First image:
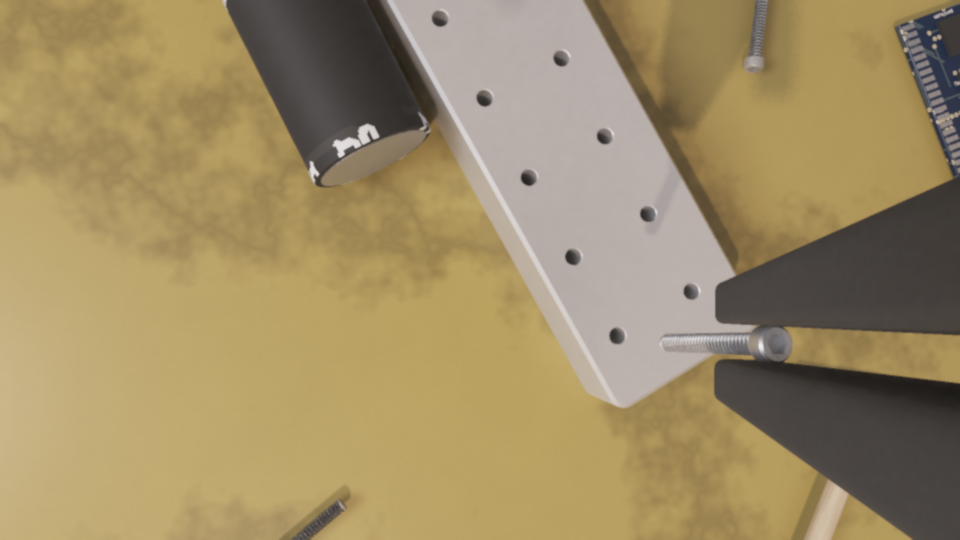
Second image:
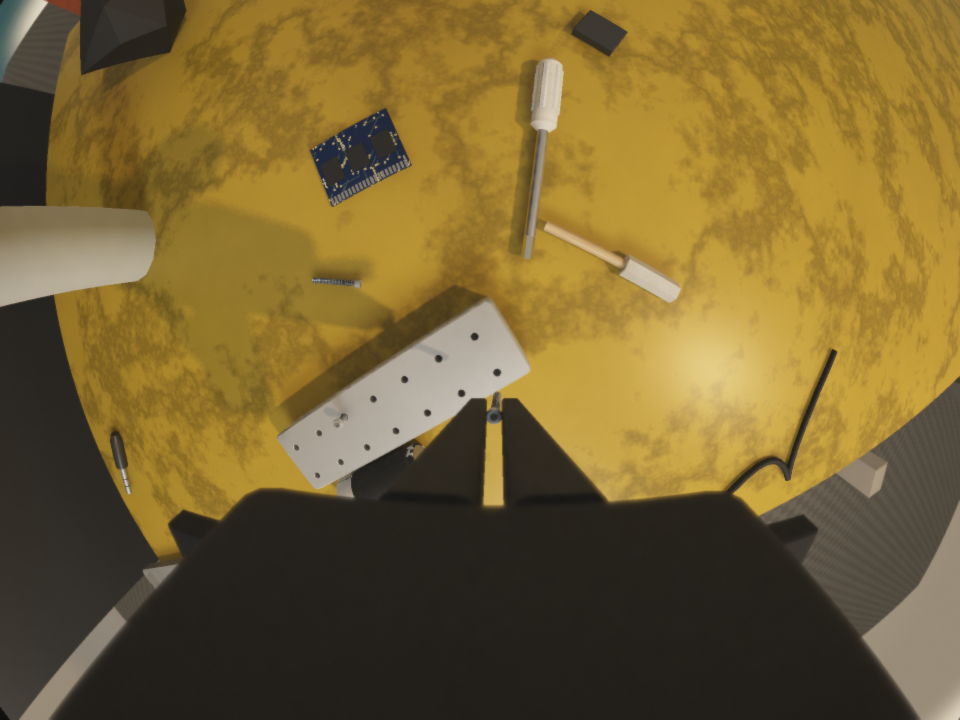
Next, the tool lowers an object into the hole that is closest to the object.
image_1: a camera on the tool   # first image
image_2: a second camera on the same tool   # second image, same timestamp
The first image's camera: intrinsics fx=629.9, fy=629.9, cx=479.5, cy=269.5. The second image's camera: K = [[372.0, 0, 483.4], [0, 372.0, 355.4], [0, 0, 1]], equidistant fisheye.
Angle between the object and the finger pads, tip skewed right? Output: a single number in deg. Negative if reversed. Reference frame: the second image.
+3
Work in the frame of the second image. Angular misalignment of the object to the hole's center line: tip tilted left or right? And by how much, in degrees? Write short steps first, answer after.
Tip at (497, 395)
20 mm back along its center line: (494, 411)
If it were straight, that would be at (497, 416)
The difference has a component of 2.9 px left
At about 3.23 px/mm, that's 2.9 / 3.23 = 0.9 mm
Its back end leans asin(0.9 / 20) = 3° that way, so its tip points right
Answer: Right, 3°
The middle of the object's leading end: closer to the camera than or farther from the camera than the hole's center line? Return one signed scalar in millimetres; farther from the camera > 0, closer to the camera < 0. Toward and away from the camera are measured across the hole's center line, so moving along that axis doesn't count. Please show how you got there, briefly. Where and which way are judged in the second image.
The second image: tip at (497, 395), hole at (497, 372)
The first image: tip at (667, 342), hole at (617, 335)
Let g be the gap along the axis, d the offset away from the second image's camera, and s the offset to the right in the second image
s ≈ 0.0 mm
In the second image it looks 8.2 mm out along the axis: 0.27 g + 0.96 d = 8.2
In the first image it looks 7.8 mm out along the axis: 0.34 g - 0.94 d + 0.11 s = 7.8
Solving: g = 26.2 mm, d = 1.2 mm
Answer: +1.2
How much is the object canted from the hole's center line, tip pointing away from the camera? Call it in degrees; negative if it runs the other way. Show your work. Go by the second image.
If it were straight, the object would be seen about 19° from end-on
It's seen about 14° from end-on
Its back end leans 19 - 14 = 5° closer to the camera, so its tip points farther from the camera
Answer: +5
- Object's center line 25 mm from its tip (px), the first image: (771, 344)
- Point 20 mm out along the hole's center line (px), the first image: (658, 340)
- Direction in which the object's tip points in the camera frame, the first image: [-0.22, 0.10, 0.97]
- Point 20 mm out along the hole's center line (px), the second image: (497, 387)
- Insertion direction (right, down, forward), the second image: [0.03, -0.23, 0.97]
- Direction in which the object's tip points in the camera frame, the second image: [0.08, -0.14, 0.99]
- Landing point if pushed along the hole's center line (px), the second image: (497, 375)
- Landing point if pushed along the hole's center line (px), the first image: (612, 335)
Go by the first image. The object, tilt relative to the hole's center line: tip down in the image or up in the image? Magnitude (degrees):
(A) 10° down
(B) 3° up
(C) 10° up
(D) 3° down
D
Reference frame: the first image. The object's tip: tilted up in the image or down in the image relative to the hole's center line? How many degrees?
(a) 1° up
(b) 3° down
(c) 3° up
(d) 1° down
b
